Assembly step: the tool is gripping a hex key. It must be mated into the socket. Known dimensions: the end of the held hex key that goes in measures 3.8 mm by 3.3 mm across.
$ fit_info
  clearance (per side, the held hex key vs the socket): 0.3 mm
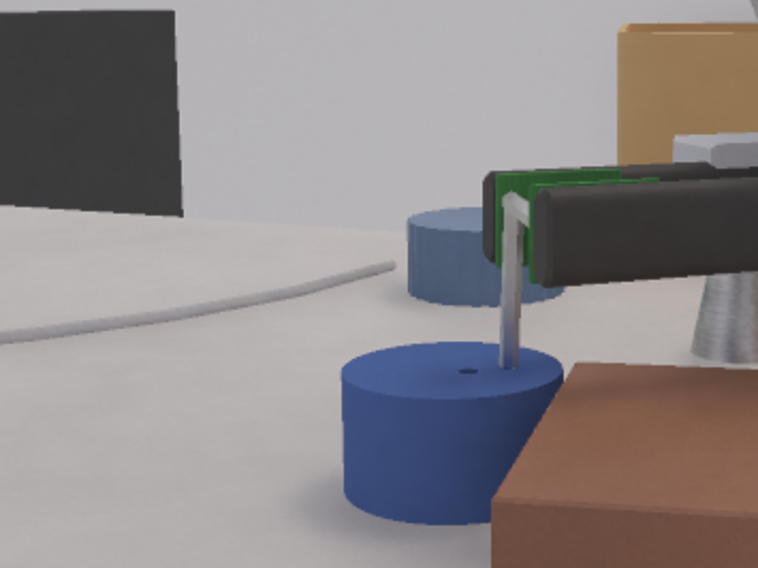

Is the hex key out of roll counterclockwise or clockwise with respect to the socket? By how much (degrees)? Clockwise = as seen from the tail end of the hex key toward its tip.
Can't tell exactly from this view: probably between 1° counterclockwise and 51° counterclockwise. A closer look or another angle would help.
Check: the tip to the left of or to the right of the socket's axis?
Right
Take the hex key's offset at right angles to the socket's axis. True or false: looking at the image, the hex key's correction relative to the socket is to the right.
False
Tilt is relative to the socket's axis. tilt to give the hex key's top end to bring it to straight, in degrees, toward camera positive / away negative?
-8°
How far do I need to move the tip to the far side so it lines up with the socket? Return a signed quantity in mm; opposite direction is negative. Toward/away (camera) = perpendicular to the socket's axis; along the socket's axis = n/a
-2
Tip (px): (508, 366)
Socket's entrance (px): (469, 371)
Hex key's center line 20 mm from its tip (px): (512, 265)
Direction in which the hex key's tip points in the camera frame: [-0.04, 0.95, 0.30]
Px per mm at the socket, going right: 5.4
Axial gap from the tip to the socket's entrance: 0 mm
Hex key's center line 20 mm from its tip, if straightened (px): (507, 261)
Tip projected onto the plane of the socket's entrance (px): (508, 368)
